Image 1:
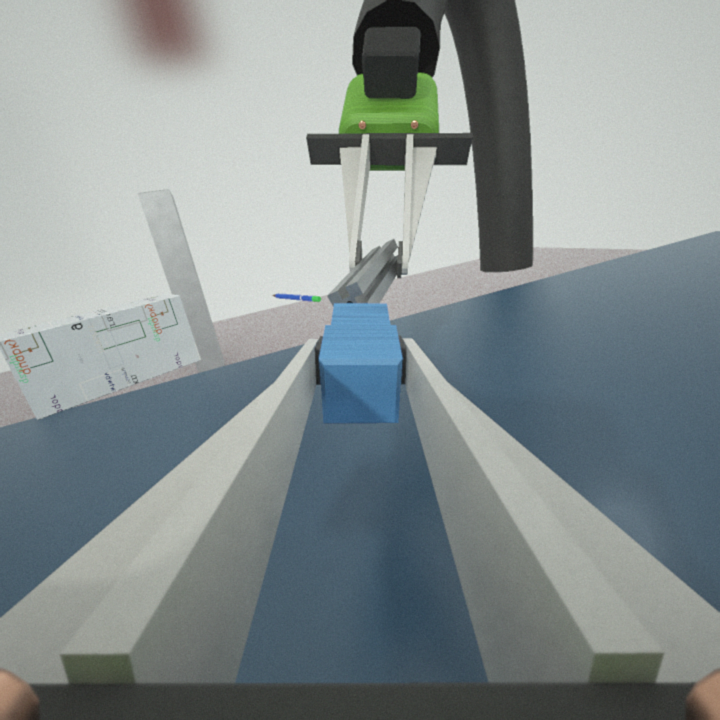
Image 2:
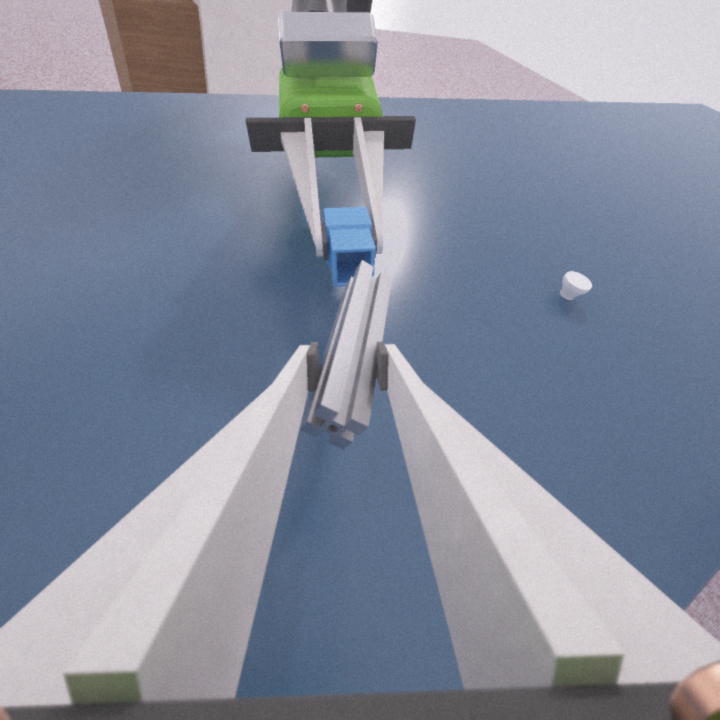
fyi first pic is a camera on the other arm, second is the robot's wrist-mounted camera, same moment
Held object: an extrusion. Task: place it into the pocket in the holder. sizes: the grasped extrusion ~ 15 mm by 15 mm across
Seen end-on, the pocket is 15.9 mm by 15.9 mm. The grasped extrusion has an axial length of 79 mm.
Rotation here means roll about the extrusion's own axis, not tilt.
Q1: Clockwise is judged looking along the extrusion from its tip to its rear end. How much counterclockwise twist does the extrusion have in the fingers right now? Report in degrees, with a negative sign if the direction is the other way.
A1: +29

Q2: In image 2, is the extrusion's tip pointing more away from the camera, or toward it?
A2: Away

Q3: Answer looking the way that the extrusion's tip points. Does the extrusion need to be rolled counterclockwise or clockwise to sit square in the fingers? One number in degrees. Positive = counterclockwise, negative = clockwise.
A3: +29

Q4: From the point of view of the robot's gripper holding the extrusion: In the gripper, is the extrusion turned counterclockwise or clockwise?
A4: Clockwise
